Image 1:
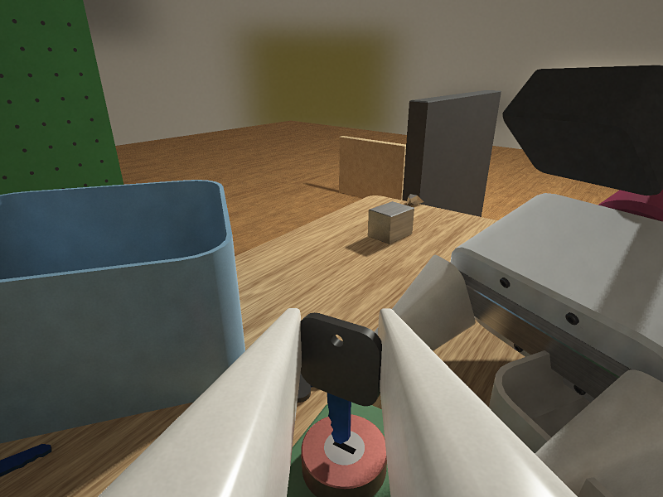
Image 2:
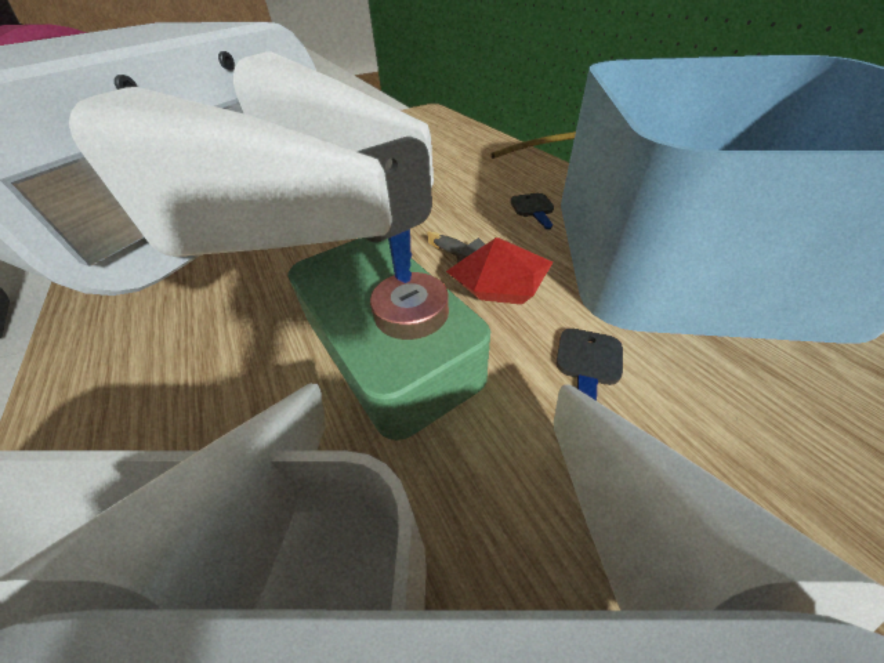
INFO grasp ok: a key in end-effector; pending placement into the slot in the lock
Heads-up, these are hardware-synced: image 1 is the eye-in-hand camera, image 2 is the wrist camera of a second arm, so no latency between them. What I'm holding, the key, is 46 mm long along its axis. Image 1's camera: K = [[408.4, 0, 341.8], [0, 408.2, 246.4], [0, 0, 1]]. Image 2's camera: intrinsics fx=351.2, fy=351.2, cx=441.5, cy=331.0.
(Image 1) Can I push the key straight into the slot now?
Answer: Not yet. Twist the key 3 deg clockwise, as seen from its top. Move the key 1.9 mm right and 1.5 mm away from the camera. Then push it straight in.
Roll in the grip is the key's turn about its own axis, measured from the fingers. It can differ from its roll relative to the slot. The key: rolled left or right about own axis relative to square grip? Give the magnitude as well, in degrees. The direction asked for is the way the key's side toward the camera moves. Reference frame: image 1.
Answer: left, 27 deg
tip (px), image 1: (338, 440)
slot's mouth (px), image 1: (344, 446)
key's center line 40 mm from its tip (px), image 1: (339, 339)
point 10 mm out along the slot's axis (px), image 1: (344, 424)
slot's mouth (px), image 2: (408, 295)
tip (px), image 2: (406, 280)
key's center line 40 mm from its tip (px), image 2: (389, 166)
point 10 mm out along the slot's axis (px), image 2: (405, 273)
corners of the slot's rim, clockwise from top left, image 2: (398, 298), (416, 289), (419, 292), (401, 301)
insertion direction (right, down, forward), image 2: [0.05, 0.69, 0.72]
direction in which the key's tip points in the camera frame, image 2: [0.05, 0.69, 0.72]
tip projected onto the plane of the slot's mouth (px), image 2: (407, 291)
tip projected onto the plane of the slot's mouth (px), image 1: (338, 450)
